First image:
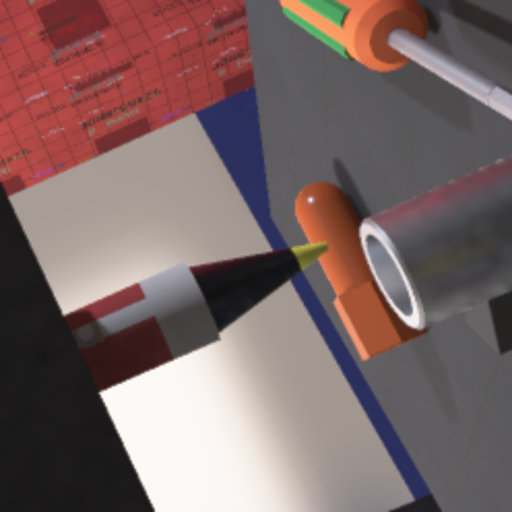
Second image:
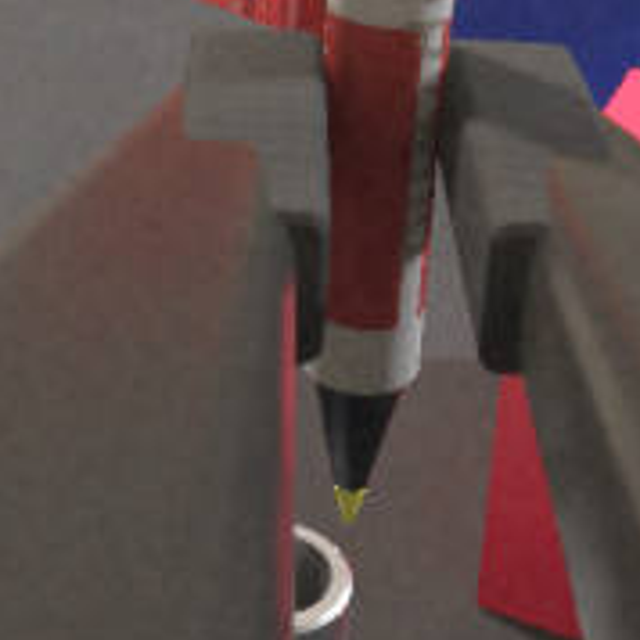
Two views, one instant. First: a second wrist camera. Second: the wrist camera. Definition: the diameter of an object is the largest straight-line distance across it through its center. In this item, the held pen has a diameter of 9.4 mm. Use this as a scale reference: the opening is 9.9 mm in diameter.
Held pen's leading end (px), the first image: [326, 245]
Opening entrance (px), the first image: [388, 275]
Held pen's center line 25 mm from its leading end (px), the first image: [116, 338]
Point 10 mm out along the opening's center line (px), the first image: [303, 312]
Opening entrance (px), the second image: [272, 572]
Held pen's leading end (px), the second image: [347, 519]
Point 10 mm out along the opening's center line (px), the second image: [280, 467]
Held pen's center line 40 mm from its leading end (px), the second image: [384, 65]
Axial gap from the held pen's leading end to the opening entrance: 4.9 mm
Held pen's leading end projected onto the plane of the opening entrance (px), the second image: [342, 570]
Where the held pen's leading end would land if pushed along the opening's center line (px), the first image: [369, 227]
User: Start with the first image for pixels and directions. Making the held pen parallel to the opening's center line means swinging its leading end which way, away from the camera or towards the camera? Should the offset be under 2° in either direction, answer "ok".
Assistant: ok
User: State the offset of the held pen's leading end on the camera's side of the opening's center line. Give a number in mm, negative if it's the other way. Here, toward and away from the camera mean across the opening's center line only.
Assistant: +1.9
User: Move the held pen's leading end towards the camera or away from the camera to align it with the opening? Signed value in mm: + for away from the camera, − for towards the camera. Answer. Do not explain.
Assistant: +1.9
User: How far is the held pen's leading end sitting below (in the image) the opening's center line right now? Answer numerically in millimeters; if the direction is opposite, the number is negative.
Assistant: -5.5
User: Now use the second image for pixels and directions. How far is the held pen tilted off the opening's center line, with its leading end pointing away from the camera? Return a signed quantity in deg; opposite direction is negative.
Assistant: 0
